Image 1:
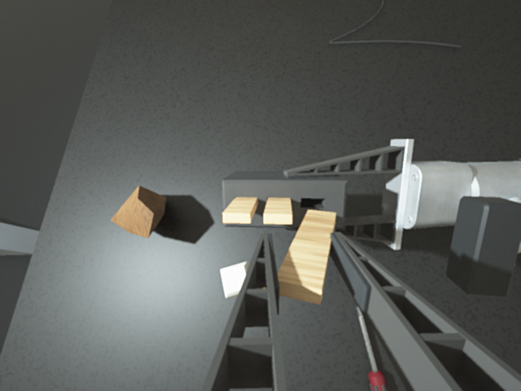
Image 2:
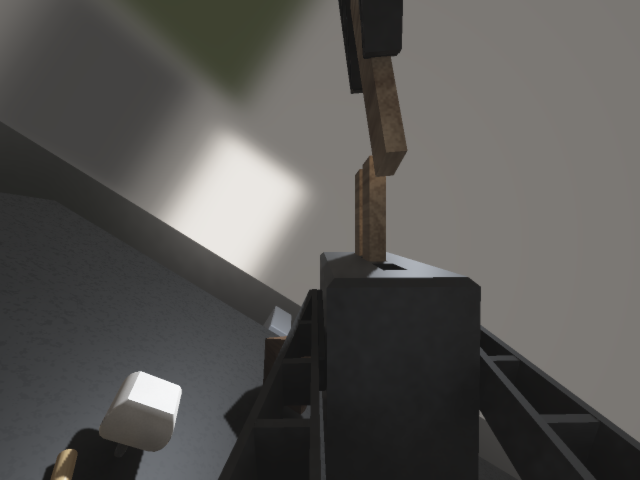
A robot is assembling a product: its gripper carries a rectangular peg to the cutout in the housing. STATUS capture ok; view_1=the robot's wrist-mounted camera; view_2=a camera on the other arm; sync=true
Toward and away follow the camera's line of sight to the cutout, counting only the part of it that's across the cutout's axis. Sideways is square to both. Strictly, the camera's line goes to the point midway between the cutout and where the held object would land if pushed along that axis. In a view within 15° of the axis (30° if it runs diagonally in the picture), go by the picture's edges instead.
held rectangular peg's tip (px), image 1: (321, 215)
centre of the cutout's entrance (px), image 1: (312, 203)
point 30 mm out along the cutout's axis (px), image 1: (318, 215)
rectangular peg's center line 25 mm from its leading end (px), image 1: (315, 234)
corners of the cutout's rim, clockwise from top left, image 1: (300, 198), (325, 198), (324, 208), (300, 207)
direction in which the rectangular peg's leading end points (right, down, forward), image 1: [0.34, -0.29, 0.89]
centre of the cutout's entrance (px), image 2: (388, 266)
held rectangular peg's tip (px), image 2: (390, 164)
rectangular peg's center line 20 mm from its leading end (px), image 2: (380, 106)
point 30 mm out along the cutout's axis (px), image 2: (388, 168)
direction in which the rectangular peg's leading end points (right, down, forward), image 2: [0.10, 0.97, -0.22]
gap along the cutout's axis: 31 mm
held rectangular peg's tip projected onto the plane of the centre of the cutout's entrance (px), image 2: (389, 267)
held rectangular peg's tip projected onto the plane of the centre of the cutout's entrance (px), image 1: (315, 203)
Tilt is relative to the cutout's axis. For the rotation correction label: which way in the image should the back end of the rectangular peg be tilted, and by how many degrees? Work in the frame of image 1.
Right, 15°
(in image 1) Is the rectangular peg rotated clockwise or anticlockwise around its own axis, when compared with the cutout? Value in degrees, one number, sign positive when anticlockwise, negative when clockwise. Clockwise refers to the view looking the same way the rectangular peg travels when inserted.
0
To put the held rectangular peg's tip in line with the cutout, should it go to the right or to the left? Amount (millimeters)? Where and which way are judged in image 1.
2 mm left
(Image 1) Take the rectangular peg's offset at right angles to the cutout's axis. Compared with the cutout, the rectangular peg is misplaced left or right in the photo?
Right
